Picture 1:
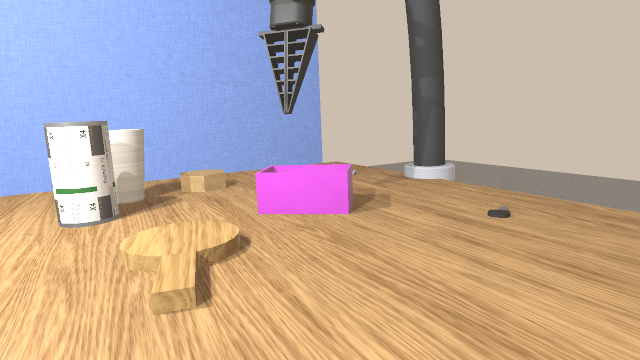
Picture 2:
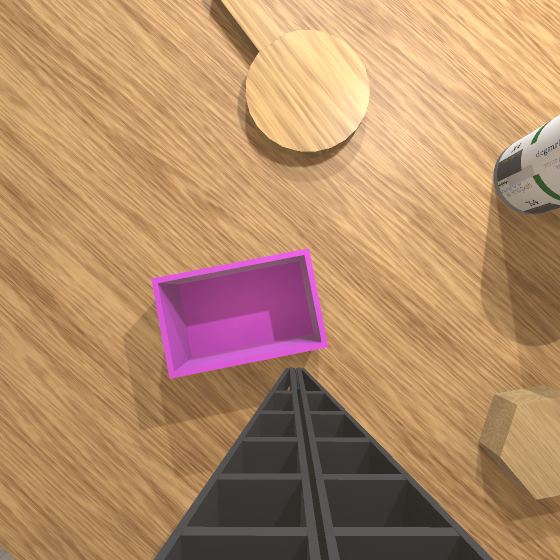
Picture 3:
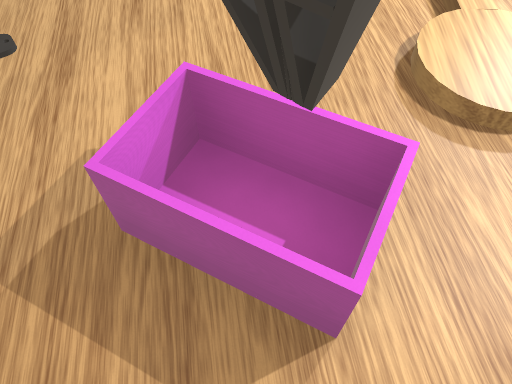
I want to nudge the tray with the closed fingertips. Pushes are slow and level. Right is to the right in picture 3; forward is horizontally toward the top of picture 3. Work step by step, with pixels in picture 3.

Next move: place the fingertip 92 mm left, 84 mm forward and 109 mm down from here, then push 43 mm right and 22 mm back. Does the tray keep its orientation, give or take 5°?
Center of mass: (255, 197)
Path: (103, 140) to (178, 173)
The line of the push goes through the center of mass.
That leaves almost no lever to turn it.
Answer: Yes
